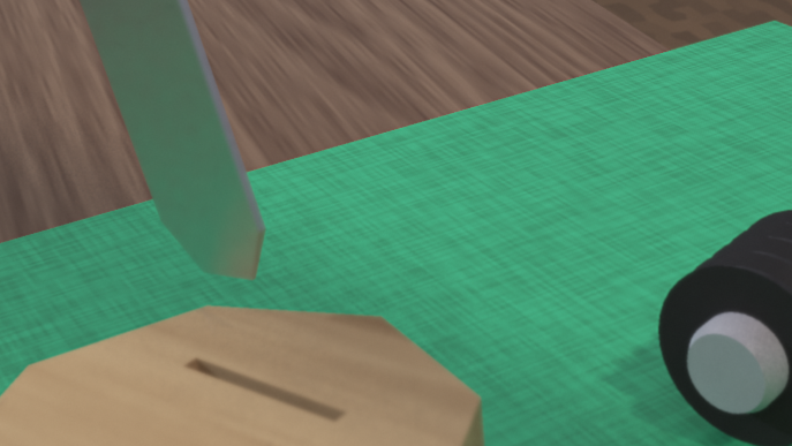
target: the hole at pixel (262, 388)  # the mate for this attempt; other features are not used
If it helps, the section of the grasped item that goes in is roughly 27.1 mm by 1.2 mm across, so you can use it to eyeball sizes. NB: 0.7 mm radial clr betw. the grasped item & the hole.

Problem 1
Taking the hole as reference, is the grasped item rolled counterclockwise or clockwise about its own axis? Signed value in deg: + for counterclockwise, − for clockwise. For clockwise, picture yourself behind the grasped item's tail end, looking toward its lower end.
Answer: -11

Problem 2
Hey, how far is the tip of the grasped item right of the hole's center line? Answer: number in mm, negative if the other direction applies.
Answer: -2.2

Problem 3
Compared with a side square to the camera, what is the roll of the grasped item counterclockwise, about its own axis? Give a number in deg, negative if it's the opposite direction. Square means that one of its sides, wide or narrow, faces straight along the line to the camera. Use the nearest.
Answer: 28

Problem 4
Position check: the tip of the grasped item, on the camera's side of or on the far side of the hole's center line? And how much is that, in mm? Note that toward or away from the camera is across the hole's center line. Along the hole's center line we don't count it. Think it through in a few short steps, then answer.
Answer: Lower end at x=229, y=275, hole at x=262, y=388
Gap along the axis ≈ 9.8 mm
Pushed straight in, it lands at x=238, y=332
Its miss has a component of 58.8 px away from the camera
Scale that way ≈ 3.54 px/mm
Offset = 58.8 / 3.54 = 16.6 mm
So: 16.6 mm to the far side

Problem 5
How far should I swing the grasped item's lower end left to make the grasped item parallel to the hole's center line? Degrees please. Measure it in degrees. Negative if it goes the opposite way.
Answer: 10

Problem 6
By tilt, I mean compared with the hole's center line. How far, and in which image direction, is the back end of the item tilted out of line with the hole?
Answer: 10° to the left

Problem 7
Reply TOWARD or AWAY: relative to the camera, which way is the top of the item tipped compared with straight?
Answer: AWAY

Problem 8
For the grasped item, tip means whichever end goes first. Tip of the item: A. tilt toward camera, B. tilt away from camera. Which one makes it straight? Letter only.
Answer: B
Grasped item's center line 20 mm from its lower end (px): x=183, y=146
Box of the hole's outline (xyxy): [183, 357, 347, 421]
